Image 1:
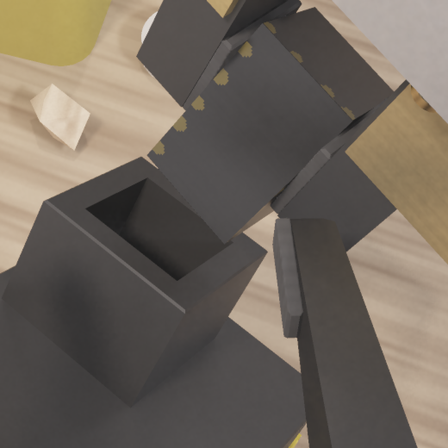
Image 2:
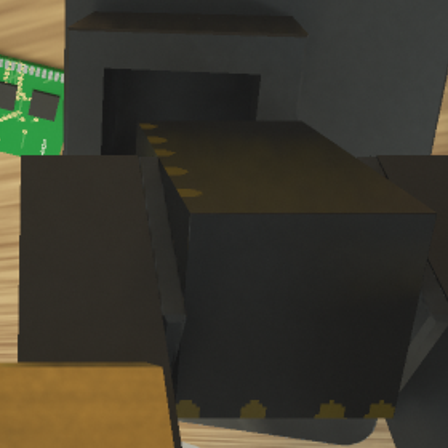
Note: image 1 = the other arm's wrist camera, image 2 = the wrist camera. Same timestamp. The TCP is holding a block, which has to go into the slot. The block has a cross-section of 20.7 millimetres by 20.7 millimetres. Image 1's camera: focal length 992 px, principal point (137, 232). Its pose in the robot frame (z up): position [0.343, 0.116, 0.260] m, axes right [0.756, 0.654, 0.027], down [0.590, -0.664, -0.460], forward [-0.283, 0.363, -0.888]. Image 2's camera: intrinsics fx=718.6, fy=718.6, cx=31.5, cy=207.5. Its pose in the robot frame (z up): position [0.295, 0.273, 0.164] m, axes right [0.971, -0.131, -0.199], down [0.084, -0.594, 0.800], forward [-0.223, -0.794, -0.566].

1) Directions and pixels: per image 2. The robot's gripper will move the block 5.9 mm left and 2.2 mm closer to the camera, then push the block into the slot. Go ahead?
No. Tilt the block's tail end 14° left, pivoting on its tip. Then make that move, and guide it straight in.
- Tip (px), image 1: (213, 183)
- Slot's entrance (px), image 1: (161, 226)
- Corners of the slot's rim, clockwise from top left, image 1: (84, 208), (147, 177), (233, 242), (177, 281)
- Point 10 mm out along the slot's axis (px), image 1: (182, 186)
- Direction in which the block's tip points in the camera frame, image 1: [-0.55, 0.59, 0.59]
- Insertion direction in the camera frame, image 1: [-0.38, 0.75, 0.54]
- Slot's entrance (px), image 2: (175, 145)
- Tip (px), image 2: (212, 197)
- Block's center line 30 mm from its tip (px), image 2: (288, 308)
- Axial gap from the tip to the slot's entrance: 15.7 mm
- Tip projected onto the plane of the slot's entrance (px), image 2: (213, 163)
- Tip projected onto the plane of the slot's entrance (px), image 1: (178, 247)
